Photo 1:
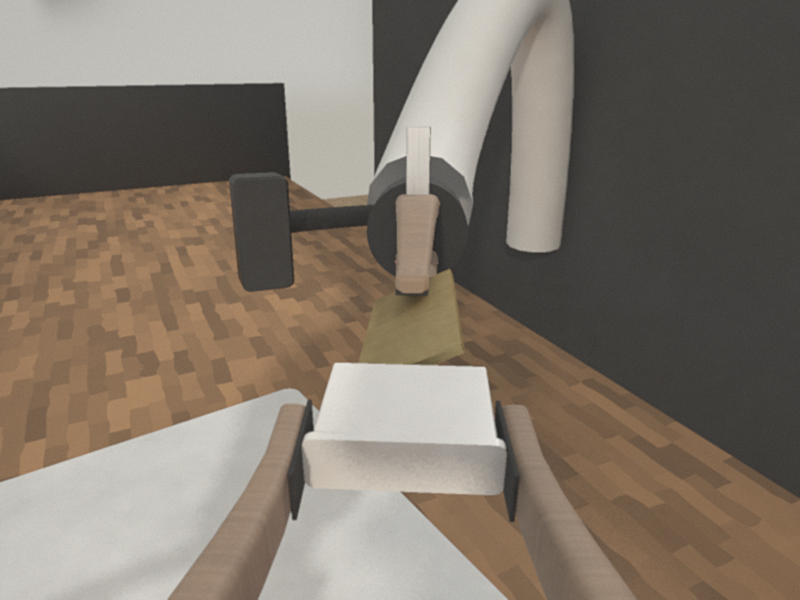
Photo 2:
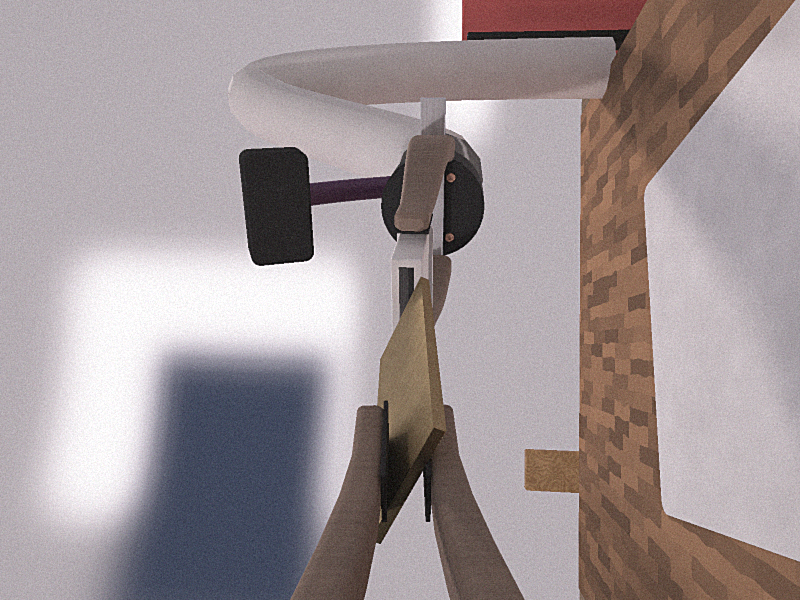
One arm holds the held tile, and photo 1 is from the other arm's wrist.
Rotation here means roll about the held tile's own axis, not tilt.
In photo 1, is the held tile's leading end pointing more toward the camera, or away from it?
Toward
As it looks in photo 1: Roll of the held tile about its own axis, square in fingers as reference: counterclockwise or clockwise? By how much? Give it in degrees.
24° counterclockwise
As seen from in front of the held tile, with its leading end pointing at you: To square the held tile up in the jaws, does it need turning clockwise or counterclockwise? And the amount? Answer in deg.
24° clockwise
